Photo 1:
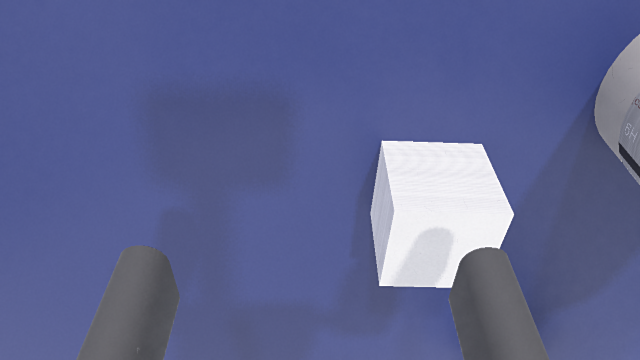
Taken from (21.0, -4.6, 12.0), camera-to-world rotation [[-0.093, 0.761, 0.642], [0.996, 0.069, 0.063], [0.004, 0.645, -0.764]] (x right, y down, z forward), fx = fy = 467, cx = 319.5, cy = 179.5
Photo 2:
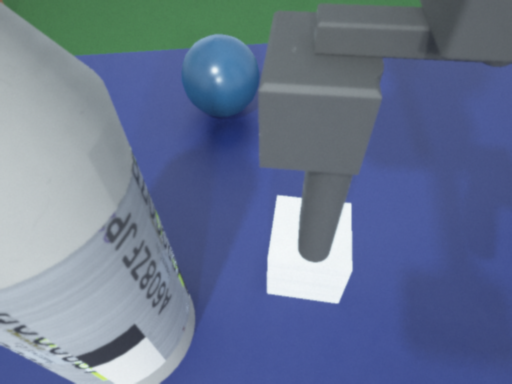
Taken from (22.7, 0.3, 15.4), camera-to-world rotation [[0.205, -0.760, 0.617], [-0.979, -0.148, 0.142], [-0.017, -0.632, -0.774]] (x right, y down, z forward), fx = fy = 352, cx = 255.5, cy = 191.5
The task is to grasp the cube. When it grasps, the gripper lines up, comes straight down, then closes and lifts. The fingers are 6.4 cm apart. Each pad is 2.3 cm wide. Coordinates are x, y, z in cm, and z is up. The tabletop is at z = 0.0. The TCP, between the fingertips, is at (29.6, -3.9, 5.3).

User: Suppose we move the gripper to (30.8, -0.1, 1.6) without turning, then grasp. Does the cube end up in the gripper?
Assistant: Yes.

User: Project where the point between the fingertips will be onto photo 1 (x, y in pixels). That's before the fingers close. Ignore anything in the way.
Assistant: (431, 213)
